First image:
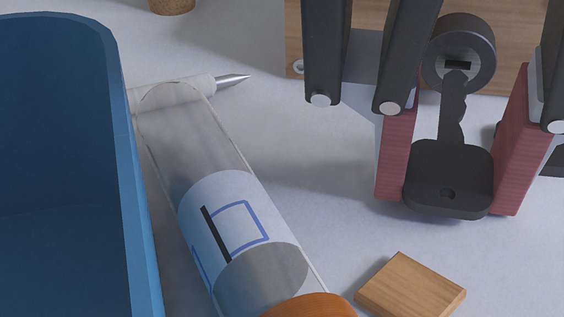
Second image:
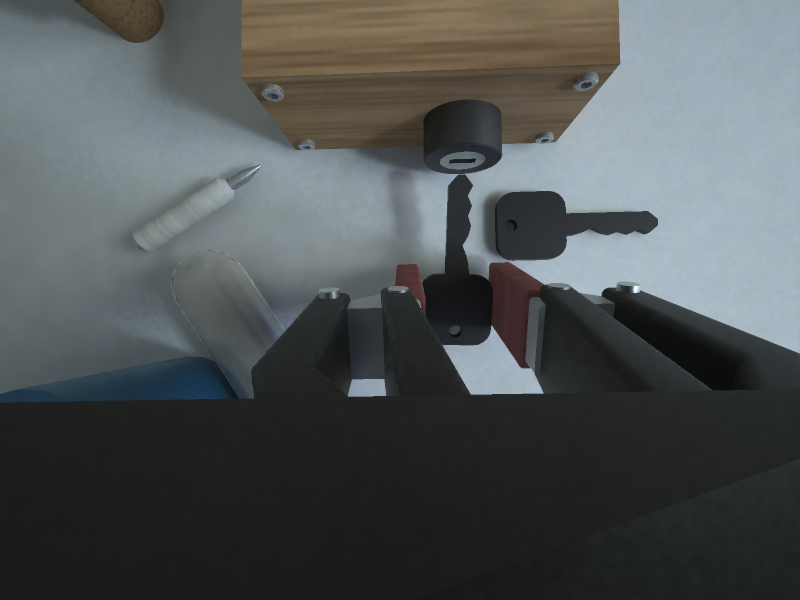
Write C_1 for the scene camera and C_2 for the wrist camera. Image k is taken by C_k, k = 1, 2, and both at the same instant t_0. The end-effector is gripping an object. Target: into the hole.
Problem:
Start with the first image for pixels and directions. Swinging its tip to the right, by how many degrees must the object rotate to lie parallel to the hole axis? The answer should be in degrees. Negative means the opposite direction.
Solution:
-4
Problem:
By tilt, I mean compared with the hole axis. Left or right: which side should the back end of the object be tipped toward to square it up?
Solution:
Right
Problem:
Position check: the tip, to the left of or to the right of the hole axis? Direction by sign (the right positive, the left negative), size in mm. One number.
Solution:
-0.5
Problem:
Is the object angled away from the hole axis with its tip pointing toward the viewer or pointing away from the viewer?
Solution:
Toward
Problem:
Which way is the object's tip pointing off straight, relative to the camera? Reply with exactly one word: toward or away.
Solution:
toward
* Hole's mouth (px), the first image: [457, 64]
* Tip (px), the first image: [456, 72]
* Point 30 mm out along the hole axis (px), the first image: [459, 120]
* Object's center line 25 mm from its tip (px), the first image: [451, 133]
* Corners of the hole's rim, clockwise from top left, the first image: [445, 59], [471, 61], [470, 70], [444, 68]
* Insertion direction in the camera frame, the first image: [0.19, -0.61, 0.77]
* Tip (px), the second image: [461, 175]
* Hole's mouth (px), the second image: [462, 160]
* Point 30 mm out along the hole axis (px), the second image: [463, 261]
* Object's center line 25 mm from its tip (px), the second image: [457, 259]
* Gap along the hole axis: 4.2 mm
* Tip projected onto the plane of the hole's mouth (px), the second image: [460, 161]
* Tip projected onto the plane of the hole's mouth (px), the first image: [456, 65]
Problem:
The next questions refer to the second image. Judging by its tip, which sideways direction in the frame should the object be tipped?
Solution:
Left
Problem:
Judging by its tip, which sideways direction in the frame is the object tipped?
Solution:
Right
